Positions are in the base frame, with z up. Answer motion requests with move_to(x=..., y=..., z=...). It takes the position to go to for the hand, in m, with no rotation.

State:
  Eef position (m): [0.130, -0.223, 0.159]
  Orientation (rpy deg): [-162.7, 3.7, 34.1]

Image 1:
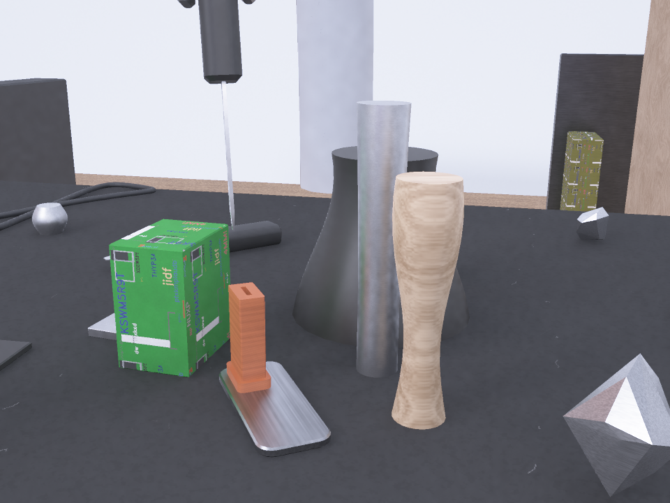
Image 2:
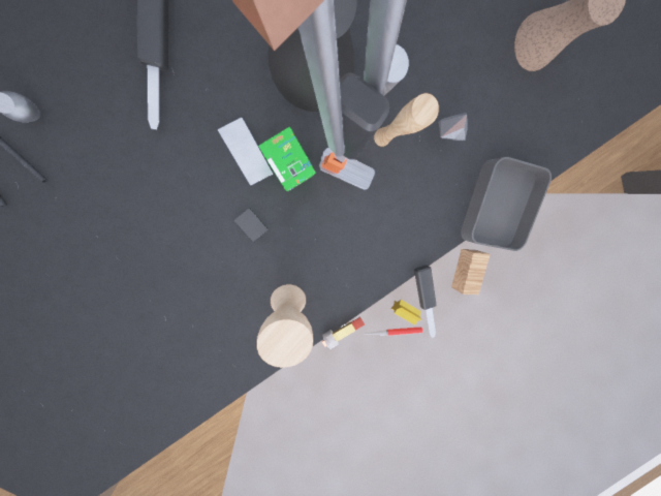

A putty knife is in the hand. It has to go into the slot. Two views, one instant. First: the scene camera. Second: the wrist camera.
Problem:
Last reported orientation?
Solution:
[-162.7, 3.7, 34.1]
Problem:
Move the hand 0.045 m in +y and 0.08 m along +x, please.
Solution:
move_to(x=0.210, y=-0.178, z=0.159)
